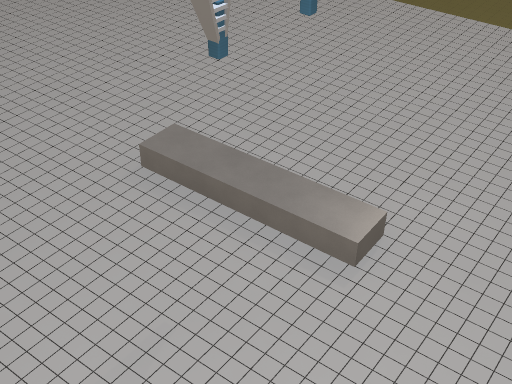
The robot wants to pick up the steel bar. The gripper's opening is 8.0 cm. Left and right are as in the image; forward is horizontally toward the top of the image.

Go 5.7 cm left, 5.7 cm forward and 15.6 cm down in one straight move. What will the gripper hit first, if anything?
The table
